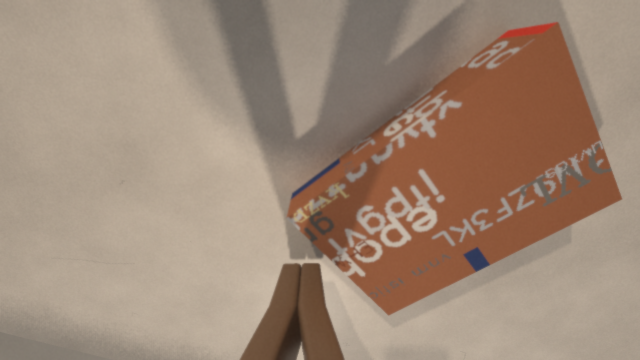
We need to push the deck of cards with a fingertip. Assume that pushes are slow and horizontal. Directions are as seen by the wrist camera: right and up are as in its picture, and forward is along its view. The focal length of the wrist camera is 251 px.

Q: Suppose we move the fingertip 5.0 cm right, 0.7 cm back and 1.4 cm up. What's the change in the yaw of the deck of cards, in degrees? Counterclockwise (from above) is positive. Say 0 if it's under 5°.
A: 22
